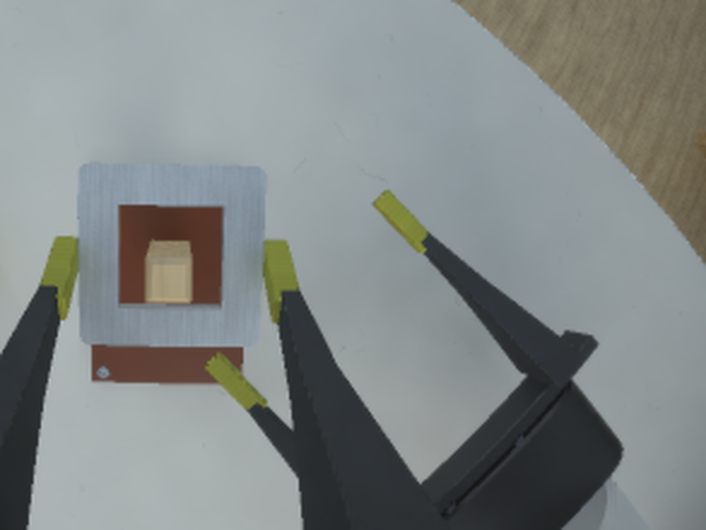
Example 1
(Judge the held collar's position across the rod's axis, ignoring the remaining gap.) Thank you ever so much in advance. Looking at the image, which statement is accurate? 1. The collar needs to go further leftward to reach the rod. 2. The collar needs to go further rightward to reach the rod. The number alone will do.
1
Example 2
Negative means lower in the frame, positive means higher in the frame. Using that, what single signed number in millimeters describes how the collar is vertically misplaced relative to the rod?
+16.4 mm
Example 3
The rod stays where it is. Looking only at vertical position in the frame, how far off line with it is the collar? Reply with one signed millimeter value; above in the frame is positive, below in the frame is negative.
+16.4 mm
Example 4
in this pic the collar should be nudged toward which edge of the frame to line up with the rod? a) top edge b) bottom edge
b
